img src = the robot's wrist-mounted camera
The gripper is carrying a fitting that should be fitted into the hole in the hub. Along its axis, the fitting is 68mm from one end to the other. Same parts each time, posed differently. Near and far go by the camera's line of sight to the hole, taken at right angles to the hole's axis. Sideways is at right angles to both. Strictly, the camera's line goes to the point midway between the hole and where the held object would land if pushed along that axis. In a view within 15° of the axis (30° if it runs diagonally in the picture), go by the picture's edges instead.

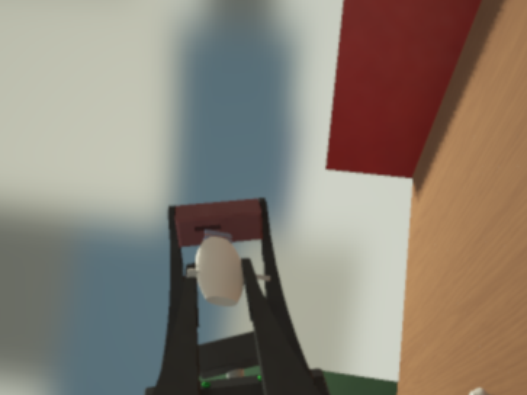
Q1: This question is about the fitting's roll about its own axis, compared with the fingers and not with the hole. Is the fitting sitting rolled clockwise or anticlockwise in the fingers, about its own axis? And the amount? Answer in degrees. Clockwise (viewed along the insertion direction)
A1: clockwise, 16°

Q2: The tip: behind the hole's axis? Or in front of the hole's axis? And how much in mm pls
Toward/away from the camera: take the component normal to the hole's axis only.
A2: in front, 0.4 mm

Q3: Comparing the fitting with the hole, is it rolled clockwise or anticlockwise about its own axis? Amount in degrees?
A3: clockwise, 16°

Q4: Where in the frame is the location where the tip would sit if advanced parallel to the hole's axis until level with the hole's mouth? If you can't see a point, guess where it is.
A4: (217, 226)

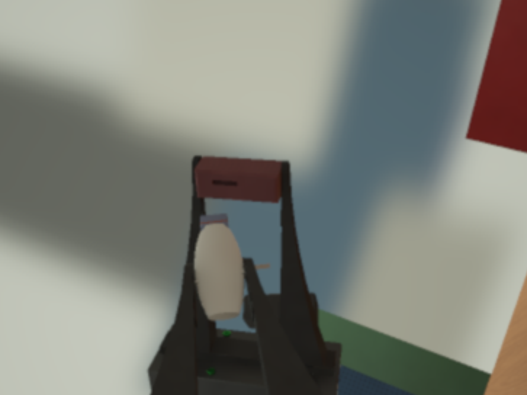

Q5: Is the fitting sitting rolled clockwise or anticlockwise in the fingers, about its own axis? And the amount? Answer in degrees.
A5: anticlockwise, 1°

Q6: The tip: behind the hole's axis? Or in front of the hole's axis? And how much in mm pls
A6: behind, 4.7 mm

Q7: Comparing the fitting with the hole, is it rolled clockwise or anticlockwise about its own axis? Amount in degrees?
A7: anticlockwise, 2°

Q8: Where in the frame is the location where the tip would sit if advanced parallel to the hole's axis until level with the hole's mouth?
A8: (225, 193)

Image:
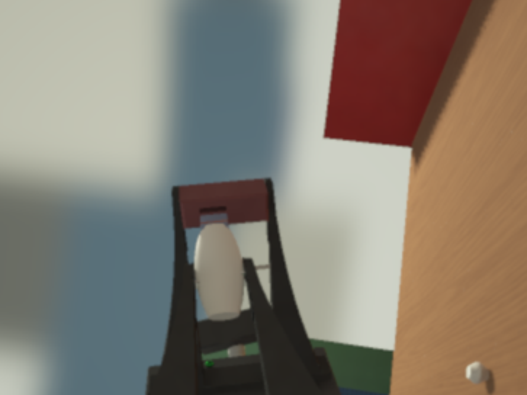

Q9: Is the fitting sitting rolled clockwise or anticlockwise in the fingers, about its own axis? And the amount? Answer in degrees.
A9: 0°

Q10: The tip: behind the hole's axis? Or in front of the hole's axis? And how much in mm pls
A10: 0.0 mm

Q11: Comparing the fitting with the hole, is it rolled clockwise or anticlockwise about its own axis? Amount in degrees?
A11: 0°

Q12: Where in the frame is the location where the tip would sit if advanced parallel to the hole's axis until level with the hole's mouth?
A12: (212, 209)

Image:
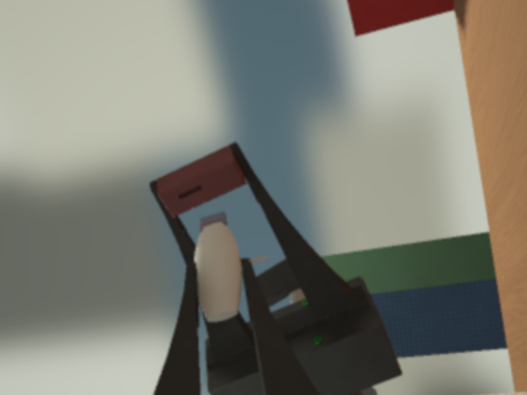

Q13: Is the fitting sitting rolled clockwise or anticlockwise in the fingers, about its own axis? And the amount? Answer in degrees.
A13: anticlockwise, 13°

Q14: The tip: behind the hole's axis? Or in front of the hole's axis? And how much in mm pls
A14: behind, 0.9 mm

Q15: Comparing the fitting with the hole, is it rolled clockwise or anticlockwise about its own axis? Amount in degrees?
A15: clockwise, 8°

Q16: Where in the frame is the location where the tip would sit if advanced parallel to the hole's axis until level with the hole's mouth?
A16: (208, 192)

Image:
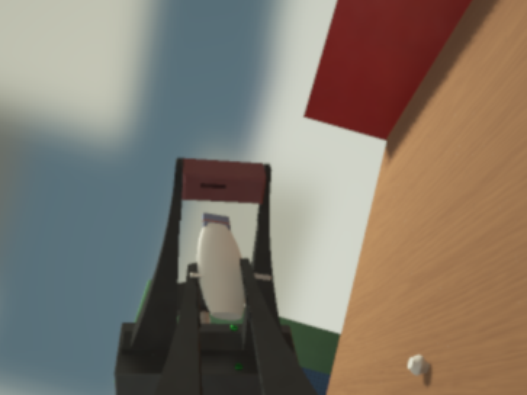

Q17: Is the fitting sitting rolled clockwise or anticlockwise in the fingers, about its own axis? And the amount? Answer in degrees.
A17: clockwise, 16°

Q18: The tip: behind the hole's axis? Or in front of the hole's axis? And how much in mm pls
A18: 0.0 mm

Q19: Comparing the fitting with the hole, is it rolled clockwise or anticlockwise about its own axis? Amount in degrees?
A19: clockwise, 7°

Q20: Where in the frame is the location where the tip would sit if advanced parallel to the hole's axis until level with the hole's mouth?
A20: (213, 186)

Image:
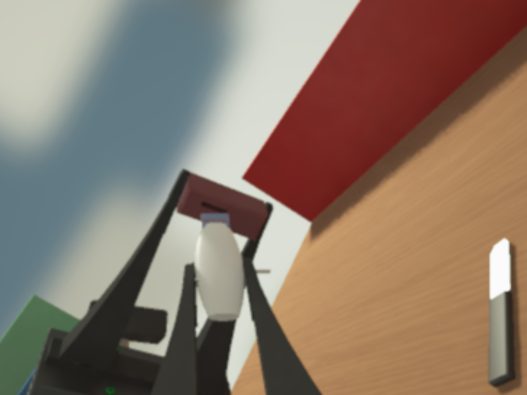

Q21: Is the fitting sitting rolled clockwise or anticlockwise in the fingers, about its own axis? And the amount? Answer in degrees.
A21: clockwise, 7°

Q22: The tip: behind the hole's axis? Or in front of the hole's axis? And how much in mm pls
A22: in front, 0.1 mm

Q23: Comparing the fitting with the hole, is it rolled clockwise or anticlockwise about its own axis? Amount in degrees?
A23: anticlockwise, 22°

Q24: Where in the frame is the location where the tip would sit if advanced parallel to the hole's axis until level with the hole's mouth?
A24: (214, 207)

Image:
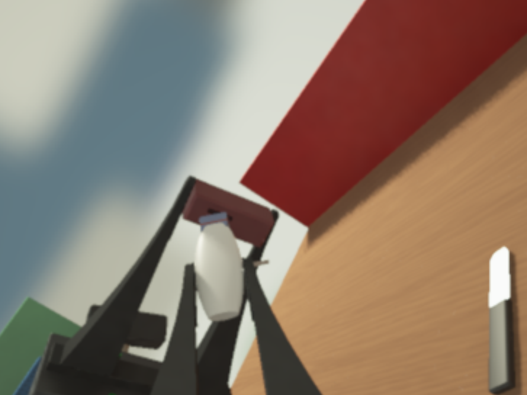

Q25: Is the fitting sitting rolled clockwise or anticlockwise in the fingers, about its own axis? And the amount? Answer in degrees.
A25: anticlockwise, 7°

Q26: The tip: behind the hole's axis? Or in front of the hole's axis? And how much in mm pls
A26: in front, 1.7 mm

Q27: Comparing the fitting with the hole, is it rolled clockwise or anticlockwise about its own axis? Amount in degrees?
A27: anticlockwise, 36°

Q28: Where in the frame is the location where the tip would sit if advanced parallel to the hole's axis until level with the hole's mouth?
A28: (212, 212)
